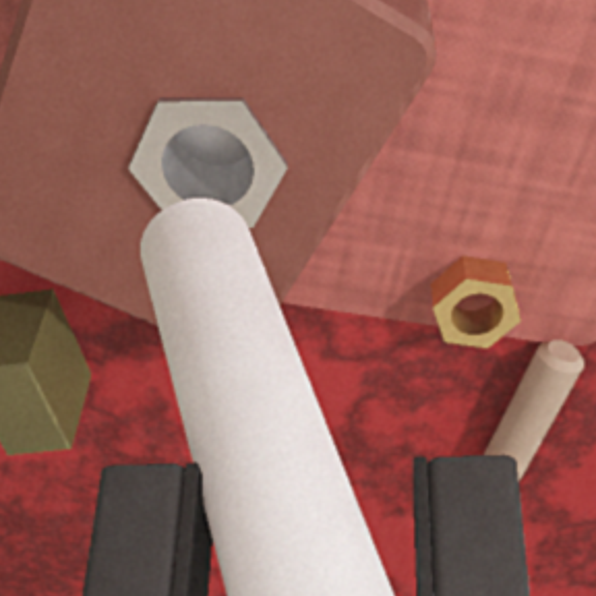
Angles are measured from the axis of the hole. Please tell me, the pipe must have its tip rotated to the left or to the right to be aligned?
To the right.

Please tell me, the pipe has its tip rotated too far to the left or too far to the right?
Too far to the left.

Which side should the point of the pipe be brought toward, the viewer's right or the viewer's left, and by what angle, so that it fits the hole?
The viewer's right, 16°

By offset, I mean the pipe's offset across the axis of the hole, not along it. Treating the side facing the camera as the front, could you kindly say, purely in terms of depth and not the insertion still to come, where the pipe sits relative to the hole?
In front of it

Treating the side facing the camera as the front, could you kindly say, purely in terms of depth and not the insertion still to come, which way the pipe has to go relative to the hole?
Toward the back
